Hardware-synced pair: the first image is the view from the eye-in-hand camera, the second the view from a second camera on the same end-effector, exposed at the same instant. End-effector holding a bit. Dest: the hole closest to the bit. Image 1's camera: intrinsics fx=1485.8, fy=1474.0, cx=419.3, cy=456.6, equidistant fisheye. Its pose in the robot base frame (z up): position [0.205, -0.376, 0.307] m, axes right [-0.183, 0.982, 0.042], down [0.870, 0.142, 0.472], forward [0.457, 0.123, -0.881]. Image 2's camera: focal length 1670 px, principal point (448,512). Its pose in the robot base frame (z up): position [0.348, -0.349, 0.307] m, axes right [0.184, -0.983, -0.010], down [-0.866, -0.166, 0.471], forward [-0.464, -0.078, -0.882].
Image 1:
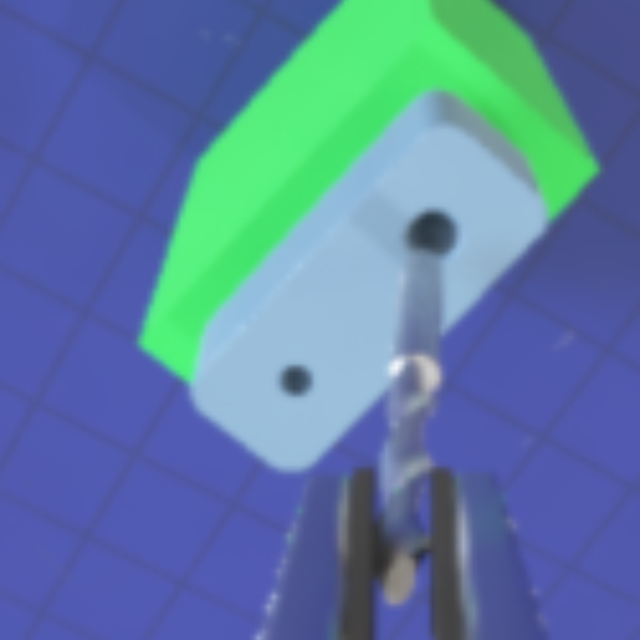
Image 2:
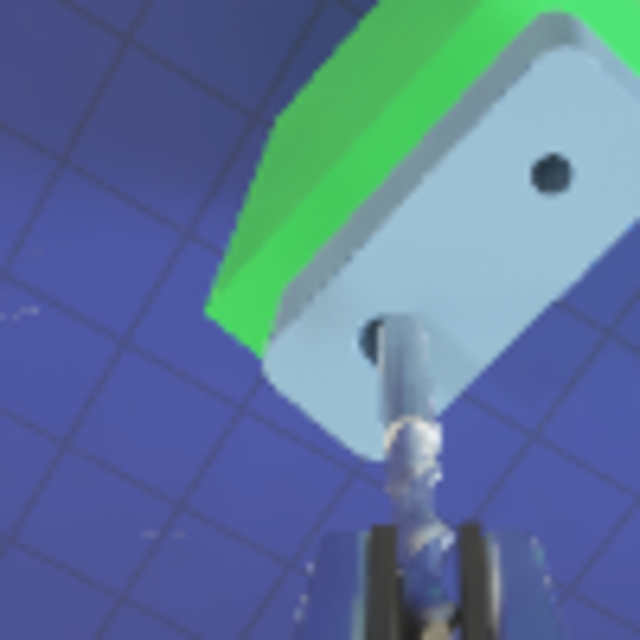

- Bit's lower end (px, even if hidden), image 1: (422,267)
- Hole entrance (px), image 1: (434,237)
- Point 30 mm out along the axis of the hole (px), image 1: (447,322)
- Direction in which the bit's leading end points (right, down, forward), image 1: [0.03, -0.50, 0.86]
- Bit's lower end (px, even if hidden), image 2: (400,334)
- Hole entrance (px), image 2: (387,344)
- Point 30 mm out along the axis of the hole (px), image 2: (376,452)
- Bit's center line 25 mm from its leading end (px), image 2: (408,416)
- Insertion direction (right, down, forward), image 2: [0.01, -0.47, 0.88]
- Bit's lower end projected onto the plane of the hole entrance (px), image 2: (401,322)
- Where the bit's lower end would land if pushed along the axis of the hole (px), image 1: (421,257)

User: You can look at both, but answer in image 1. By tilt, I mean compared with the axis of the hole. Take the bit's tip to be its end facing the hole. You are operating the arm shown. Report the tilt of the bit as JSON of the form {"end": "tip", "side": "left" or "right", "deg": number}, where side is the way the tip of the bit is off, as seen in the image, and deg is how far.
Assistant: {"end": "tip", "side": "right", "deg": 4.3}

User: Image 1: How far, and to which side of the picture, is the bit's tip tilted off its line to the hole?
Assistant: 4.3° to the right

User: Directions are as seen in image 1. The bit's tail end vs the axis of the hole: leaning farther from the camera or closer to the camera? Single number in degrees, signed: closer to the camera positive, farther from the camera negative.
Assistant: -1.4

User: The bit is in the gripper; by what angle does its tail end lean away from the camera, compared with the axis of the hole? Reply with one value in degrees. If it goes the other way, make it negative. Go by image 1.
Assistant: 1.4
